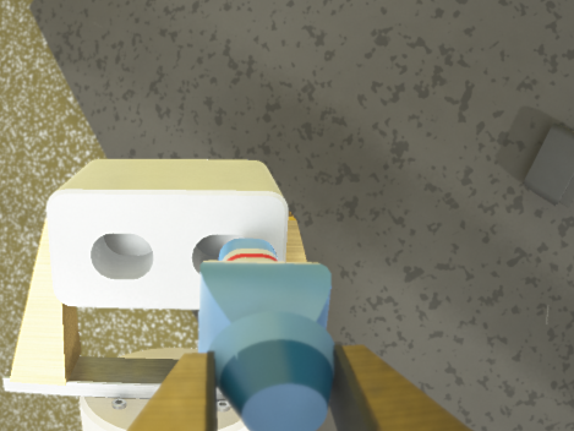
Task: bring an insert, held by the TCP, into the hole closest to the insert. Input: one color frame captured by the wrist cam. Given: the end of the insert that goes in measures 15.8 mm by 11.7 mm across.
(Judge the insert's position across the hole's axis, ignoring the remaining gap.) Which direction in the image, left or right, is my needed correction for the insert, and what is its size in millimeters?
Left, 6 mm
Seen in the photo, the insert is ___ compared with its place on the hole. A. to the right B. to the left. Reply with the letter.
A
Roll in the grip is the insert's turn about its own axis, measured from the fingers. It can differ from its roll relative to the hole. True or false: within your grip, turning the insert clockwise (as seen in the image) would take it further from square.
True
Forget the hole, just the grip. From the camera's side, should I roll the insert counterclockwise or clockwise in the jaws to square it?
counterclockwise
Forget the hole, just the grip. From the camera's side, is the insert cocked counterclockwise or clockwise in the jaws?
clockwise
